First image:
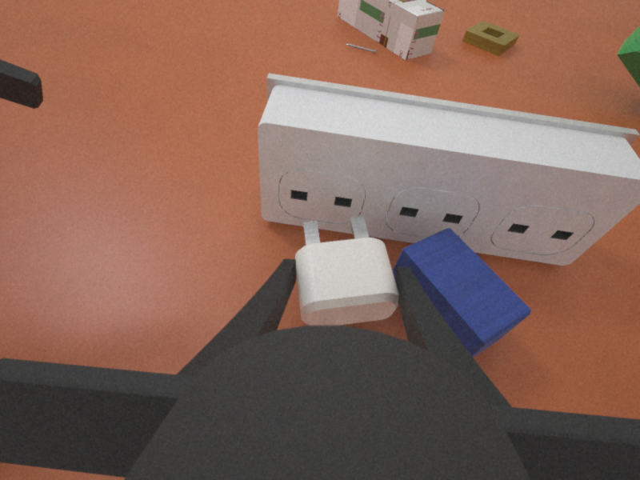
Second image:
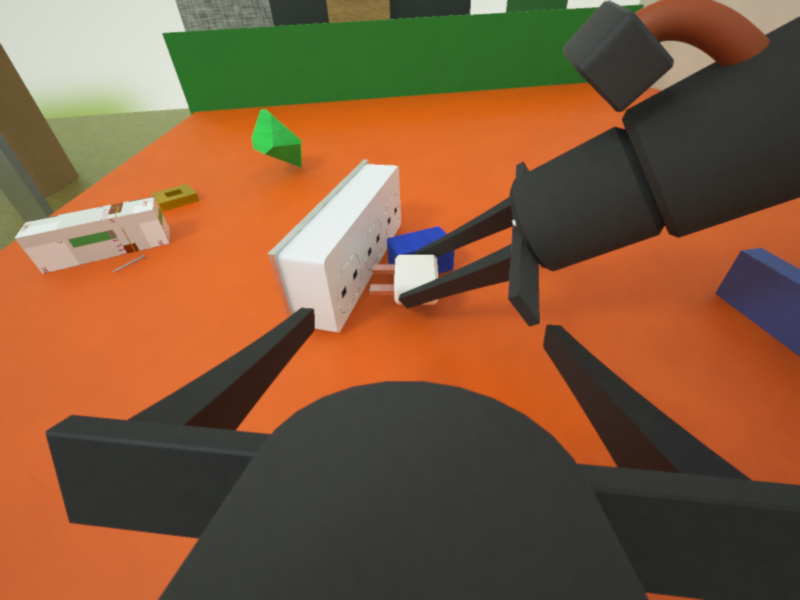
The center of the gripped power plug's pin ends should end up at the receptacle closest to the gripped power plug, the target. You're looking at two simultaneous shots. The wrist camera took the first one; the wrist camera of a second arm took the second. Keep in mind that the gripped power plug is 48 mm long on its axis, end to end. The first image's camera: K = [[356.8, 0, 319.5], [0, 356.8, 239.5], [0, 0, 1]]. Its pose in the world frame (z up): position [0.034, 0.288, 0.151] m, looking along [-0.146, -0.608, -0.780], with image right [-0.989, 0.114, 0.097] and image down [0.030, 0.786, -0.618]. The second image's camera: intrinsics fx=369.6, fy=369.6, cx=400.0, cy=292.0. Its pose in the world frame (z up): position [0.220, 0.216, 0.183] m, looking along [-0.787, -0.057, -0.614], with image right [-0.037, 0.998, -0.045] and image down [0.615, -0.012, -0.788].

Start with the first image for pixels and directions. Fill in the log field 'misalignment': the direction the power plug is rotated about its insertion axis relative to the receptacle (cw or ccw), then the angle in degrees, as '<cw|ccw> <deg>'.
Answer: ccw 7
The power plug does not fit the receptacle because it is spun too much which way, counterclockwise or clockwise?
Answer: counterclockwise
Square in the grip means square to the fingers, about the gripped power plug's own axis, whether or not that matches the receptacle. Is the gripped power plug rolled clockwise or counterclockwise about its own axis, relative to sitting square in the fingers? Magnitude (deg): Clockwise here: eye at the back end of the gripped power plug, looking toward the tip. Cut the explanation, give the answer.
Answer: 0°
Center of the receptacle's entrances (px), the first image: (321, 198)
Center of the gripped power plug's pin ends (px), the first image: (333, 220)
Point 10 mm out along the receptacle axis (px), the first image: (318, 213)
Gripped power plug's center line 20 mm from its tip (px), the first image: (340, 256)
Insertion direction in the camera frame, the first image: [0.11, -0.77, 0.63]
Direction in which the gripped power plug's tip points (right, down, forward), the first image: [-0.12, -0.80, 0.59]
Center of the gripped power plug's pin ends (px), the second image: (371, 279)
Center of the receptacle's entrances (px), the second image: (349, 283)
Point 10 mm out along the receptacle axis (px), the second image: (362, 285)
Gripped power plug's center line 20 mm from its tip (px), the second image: (398, 279)
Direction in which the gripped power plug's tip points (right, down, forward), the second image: [-1.00, 0.00, 0.04]
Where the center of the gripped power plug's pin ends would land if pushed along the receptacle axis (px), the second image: (353, 277)
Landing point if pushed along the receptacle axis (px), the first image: (335, 200)
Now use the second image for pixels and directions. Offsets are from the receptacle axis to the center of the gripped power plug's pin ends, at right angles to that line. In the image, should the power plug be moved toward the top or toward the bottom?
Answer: Bottom
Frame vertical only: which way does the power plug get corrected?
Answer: Toward the bottom
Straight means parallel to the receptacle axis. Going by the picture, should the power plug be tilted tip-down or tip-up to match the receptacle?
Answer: tip-up
